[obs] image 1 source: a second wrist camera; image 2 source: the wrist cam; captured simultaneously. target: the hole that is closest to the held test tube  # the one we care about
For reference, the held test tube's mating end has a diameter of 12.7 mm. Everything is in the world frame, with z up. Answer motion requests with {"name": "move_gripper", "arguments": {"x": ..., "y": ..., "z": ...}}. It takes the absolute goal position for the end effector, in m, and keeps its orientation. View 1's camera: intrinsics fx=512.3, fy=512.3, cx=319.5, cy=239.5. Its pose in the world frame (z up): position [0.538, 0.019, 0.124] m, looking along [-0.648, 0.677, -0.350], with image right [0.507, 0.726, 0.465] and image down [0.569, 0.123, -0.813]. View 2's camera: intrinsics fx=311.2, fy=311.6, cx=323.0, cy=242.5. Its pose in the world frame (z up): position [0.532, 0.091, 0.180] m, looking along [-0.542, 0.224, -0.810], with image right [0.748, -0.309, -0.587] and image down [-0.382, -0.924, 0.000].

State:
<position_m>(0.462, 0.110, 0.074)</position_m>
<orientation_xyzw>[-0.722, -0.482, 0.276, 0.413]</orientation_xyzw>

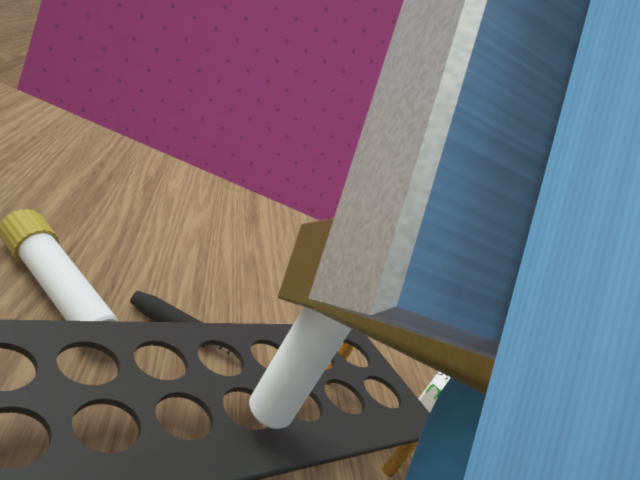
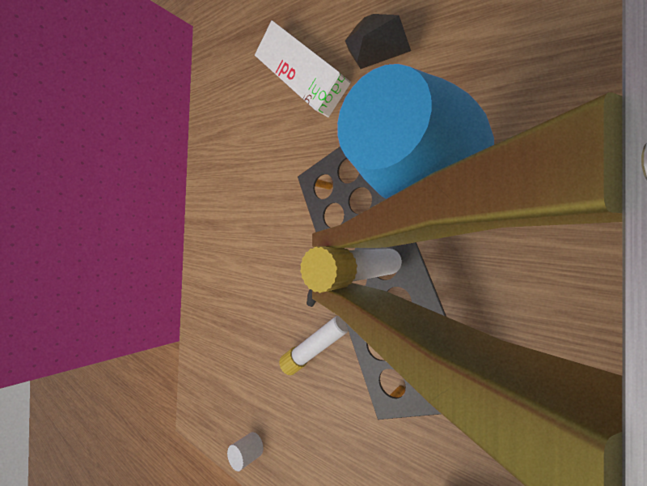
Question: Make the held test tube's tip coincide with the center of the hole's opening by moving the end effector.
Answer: {"name": "move_gripper", "arguments": {"x": 0.455, "y": 0.110, "z": 0.068}}

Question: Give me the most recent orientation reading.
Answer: [-0.722, -0.482, 0.276, 0.413]

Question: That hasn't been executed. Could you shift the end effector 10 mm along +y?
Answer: {"name": "move_gripper", "arguments": {"x": 0.462, "y": 0.120, "z": 0.074}}
